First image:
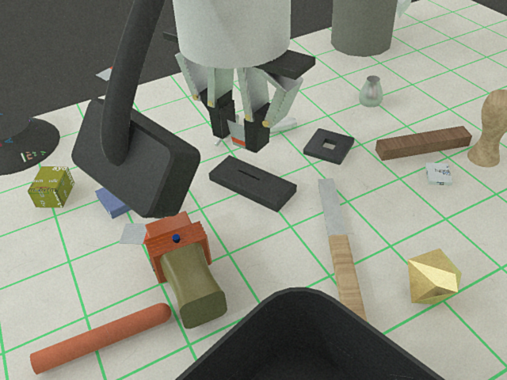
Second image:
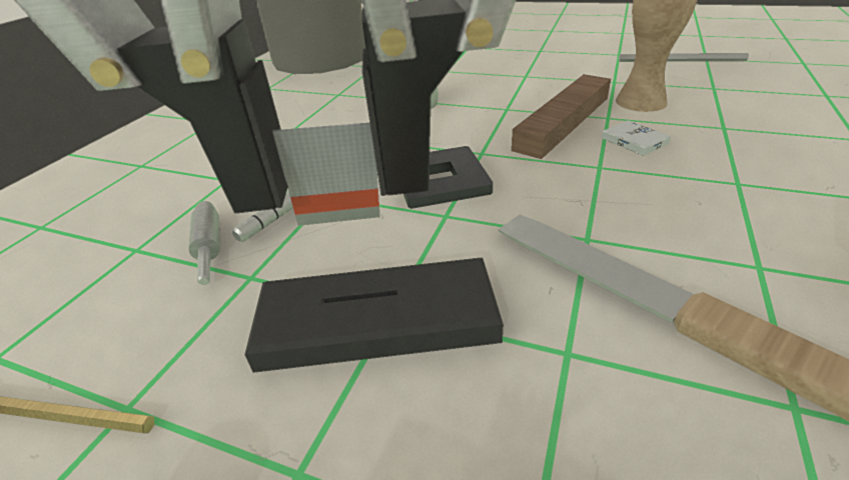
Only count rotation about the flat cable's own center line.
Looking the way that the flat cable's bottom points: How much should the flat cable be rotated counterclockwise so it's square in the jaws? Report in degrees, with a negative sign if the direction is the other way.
-3
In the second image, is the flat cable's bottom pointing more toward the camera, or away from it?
away
